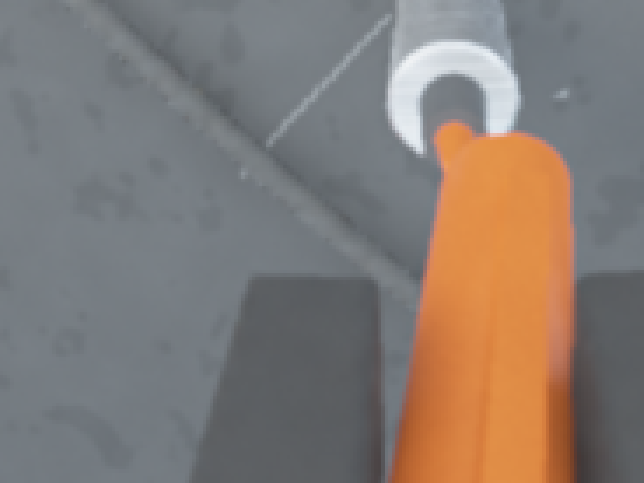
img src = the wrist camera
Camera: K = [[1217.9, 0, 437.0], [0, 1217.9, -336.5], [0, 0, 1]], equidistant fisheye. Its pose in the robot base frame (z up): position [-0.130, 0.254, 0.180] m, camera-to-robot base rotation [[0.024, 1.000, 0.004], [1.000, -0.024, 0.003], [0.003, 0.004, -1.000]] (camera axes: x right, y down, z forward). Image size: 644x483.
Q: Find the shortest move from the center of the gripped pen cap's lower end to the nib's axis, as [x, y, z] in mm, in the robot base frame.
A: [-1.6, -4.9, 0.0]

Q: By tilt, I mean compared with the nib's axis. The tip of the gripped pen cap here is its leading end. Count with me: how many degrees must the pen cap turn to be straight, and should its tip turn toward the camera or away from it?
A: 4 degrees, away from the camera.

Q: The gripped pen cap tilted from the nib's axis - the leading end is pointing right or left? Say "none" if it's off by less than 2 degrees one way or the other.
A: Right

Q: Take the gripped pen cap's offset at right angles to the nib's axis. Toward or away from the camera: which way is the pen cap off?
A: Away from the camera

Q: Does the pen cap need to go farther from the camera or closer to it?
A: Closer to the camera, by 1.9 mm.

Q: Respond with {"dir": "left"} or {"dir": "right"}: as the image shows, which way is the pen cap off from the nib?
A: {"dir": "right"}

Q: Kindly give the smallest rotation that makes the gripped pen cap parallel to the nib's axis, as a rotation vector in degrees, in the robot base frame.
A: [-5, -4, 0]

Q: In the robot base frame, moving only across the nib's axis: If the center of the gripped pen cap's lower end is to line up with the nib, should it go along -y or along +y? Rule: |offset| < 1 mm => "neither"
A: -y

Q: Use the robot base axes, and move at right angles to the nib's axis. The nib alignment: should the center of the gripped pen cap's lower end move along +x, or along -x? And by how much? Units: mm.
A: -x, 1.6 mm

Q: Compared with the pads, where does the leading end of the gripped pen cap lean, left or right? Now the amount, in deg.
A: Right, 5 degrees
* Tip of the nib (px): (456, 166)
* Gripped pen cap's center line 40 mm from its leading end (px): (484, 452)
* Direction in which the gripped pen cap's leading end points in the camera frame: [0.09, -0.08, 0.99]
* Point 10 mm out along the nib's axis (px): (458, 209)
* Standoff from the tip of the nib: 1.7 mm
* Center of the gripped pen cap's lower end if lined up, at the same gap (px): (456, 173)
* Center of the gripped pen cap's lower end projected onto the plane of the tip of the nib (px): (506, 179)
